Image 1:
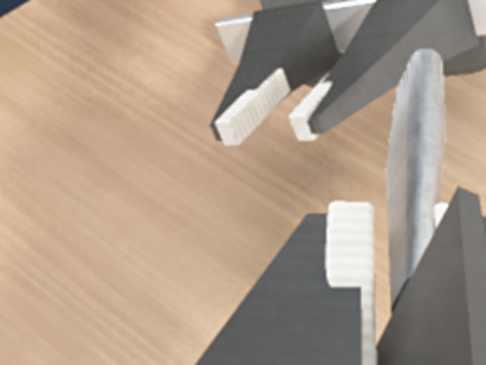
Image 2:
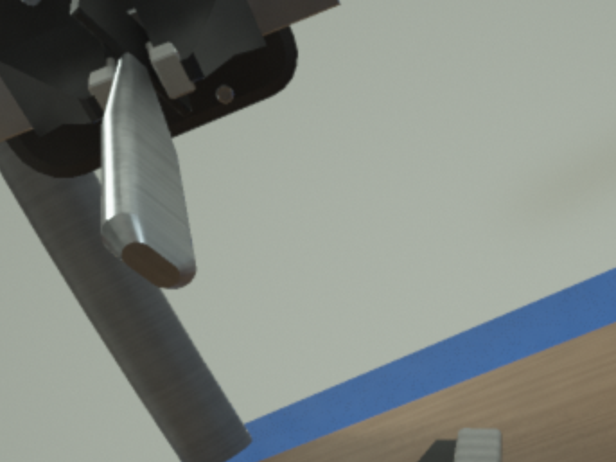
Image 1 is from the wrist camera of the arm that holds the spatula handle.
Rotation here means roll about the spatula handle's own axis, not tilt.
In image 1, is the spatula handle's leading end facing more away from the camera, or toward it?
Away
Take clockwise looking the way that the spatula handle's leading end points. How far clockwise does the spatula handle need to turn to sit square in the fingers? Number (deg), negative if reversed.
-22
